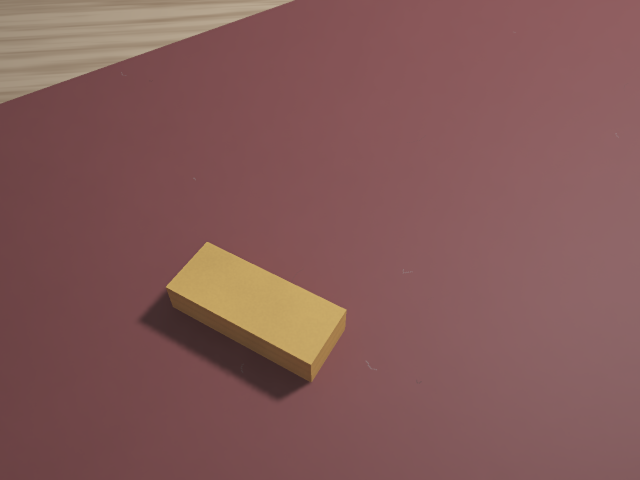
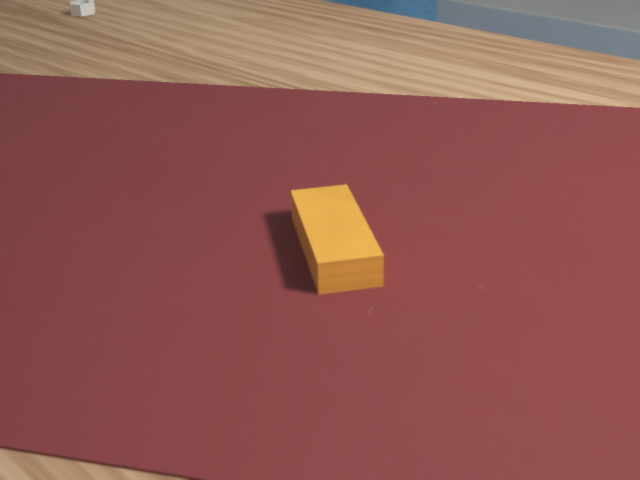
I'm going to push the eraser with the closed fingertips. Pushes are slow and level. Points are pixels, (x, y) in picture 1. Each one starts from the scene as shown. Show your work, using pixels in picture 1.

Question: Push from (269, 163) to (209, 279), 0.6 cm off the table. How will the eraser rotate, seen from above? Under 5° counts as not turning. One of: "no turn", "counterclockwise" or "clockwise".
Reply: Center of mass: (256, 308)
Looking along the push, its line passes 1.9 cm right of the center of mass.
Pushing on the right turns it counterclockwise.
Answer: counterclockwise

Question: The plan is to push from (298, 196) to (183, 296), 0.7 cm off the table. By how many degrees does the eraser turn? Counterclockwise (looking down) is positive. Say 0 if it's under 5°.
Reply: Center of mass: (256, 308)
Looking along the push, its line passes 2.1 cm right of the center of mass.
Pushing on the right turns it counterclockwise.
Answer: 45
